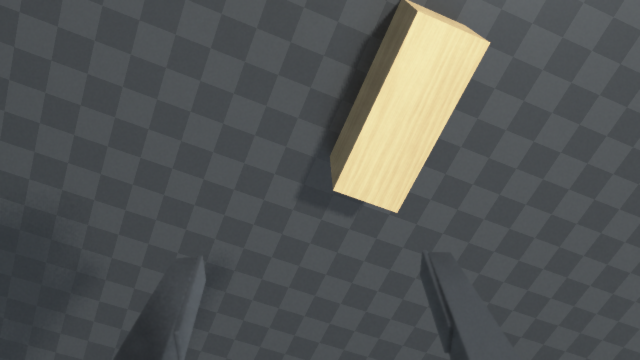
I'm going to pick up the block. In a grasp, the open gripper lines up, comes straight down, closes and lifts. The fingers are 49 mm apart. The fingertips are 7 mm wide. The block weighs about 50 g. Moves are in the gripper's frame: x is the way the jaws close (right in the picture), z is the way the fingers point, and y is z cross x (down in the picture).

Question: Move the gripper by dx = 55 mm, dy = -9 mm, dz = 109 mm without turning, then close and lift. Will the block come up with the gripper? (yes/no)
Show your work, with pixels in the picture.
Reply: Open fingertips: (384, 84) and (504, 82)
Their height above the table: 24 mm
Way in: a finger hits the block at (386, 84).
Answer: no

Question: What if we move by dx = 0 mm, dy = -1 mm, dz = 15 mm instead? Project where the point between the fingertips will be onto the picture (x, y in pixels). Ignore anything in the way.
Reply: (312, 226)

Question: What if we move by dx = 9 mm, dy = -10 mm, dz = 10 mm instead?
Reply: (348, 204)
